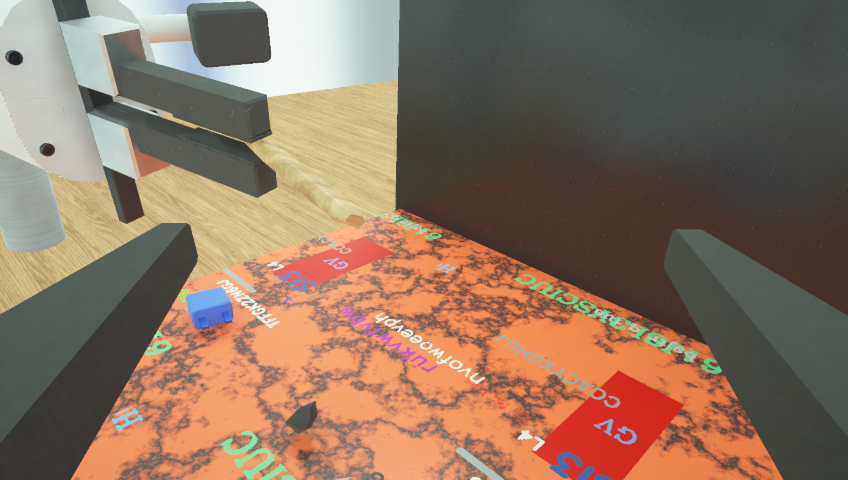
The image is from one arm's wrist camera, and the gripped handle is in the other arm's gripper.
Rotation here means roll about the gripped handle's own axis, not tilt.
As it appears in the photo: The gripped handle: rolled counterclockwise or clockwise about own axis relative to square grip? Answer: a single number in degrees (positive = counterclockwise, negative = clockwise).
-31

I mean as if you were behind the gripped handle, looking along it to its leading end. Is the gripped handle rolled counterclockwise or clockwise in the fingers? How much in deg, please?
counterclockwise, 31°

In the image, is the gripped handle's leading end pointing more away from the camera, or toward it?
toward

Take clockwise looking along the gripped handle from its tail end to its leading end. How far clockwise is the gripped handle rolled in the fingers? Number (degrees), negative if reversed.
-31
